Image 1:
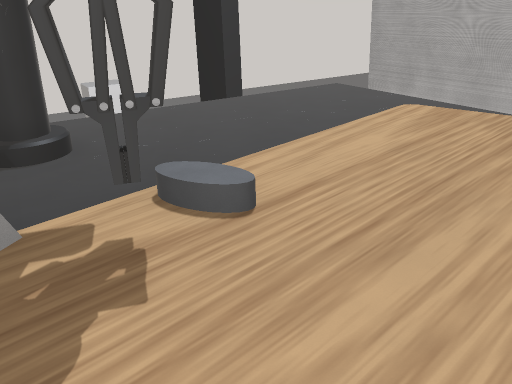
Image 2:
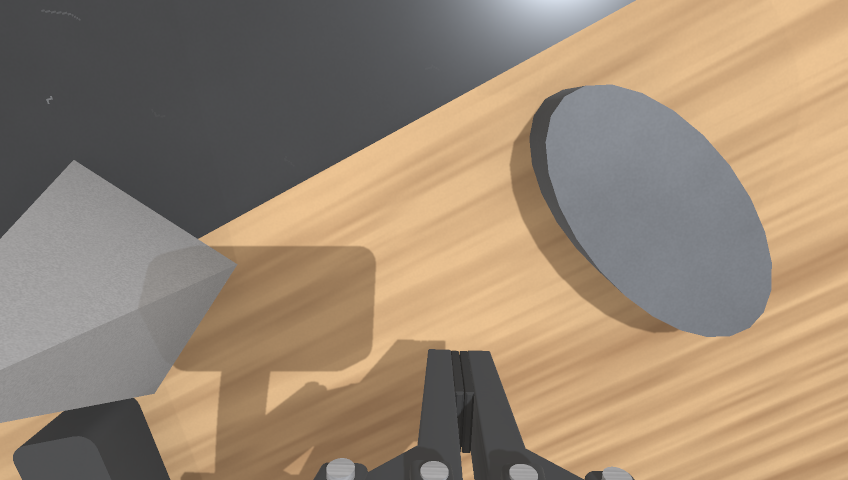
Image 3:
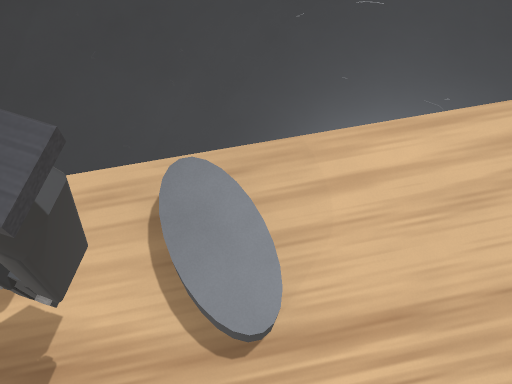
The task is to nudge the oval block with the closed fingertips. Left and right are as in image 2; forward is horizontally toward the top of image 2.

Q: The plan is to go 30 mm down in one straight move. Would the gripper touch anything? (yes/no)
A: no
